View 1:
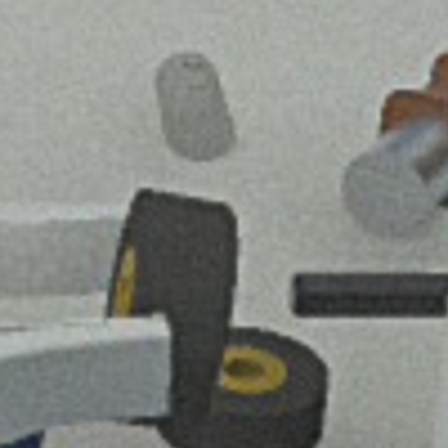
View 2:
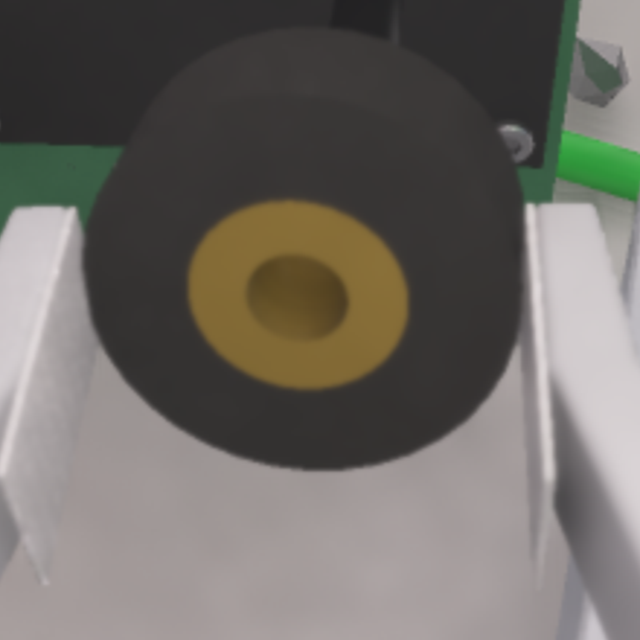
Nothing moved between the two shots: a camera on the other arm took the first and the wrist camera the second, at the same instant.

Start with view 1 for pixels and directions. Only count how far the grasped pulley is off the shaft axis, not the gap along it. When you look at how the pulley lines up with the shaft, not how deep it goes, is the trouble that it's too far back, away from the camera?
Yes
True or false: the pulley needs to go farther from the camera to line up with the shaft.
False
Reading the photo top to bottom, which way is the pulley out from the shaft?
Toward the bottom
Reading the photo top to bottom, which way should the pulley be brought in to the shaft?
Toward the top
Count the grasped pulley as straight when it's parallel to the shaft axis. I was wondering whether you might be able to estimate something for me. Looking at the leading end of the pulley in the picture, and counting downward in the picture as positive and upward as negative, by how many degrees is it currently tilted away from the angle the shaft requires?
+10°
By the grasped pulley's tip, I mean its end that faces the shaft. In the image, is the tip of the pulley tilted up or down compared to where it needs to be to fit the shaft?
down
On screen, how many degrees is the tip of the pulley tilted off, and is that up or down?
10°, down
